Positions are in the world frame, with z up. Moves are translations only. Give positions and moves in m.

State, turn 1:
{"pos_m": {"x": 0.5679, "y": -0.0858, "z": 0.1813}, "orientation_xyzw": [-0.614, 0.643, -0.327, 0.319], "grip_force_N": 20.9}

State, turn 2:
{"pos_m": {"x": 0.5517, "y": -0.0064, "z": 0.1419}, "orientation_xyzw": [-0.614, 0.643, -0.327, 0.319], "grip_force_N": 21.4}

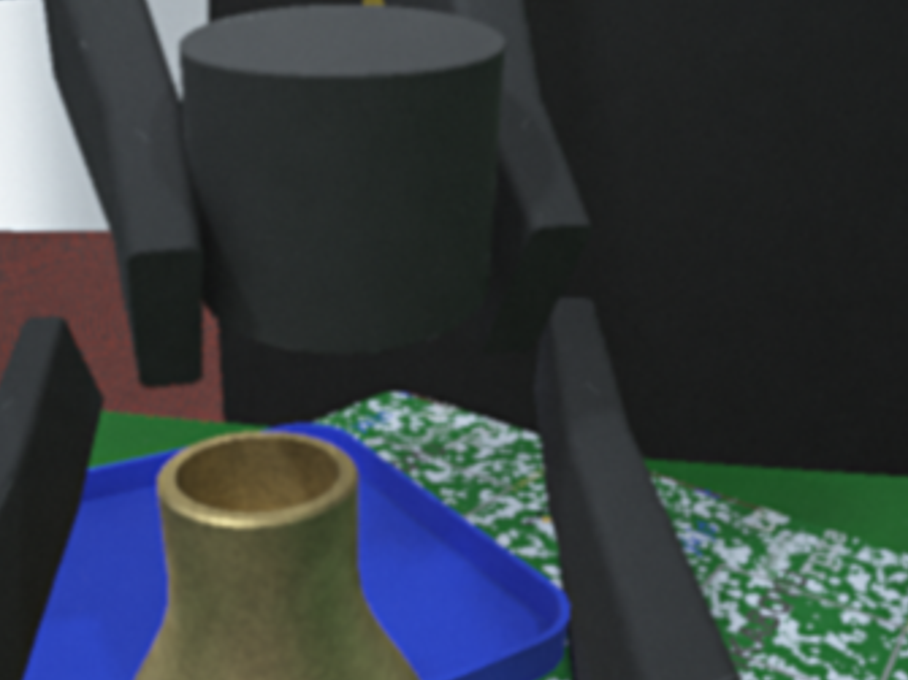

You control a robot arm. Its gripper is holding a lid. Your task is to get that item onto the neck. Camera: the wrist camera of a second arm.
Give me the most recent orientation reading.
[-0.614, 0.643, -0.327, 0.319]
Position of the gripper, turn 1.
{"x": 0.5679, "y": -0.0858, "z": 0.1813}
